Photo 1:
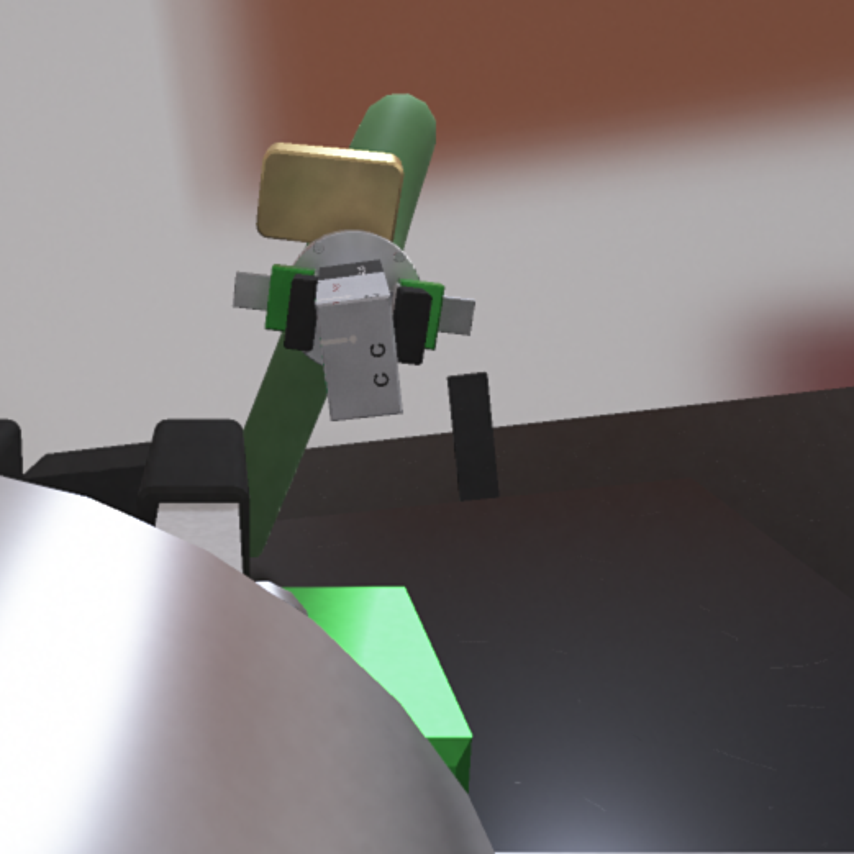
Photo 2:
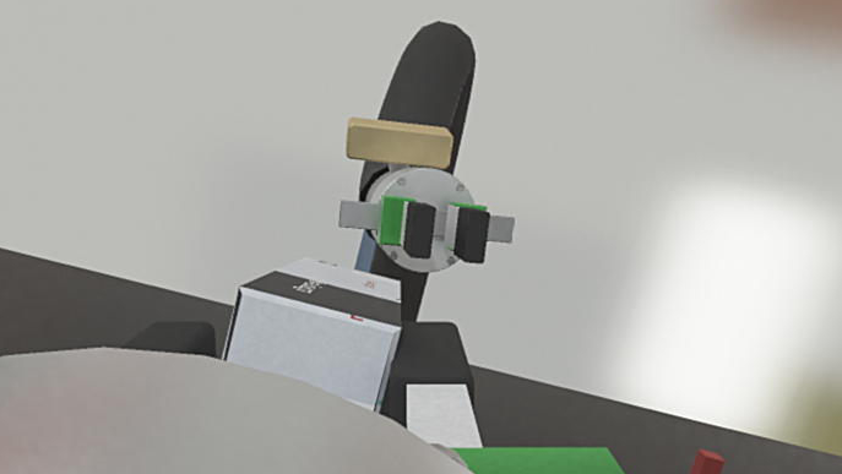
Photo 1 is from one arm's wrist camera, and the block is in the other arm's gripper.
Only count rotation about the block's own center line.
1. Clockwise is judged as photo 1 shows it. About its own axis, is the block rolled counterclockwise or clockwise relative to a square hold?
counterclockwise

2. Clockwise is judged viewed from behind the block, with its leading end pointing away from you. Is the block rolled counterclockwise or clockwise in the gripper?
clockwise

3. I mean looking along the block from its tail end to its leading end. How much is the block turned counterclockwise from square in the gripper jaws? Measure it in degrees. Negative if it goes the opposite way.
-15

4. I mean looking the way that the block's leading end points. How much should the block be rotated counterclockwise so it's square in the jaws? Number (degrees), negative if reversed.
15

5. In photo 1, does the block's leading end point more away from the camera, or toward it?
toward
